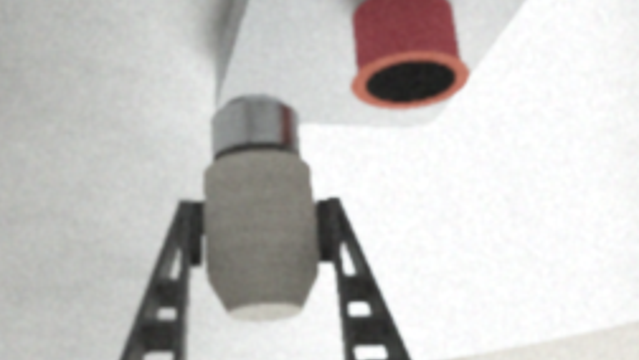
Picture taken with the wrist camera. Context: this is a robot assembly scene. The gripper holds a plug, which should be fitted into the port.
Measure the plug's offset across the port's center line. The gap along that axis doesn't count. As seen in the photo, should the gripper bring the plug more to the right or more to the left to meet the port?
It should bring it more to the right.
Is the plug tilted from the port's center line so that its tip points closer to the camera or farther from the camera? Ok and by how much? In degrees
0.7° closer
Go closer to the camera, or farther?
Closer.
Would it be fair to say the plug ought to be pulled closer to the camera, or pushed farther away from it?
pulled
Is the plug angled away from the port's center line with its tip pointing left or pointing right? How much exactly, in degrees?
0.8° left
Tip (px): (254, 107)
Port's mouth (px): (410, 82)
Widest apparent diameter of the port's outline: 93 px
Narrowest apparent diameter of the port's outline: 43 px
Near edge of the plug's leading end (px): (250, 93)
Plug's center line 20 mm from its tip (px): (259, 202)
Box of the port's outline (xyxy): [364, 59, 456, 103]
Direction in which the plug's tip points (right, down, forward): [-0.06, -0.87, 0.48]
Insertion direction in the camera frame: [-0.05, -0.87, 0.49]
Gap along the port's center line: 0 mm
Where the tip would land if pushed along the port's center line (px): (254, 106)
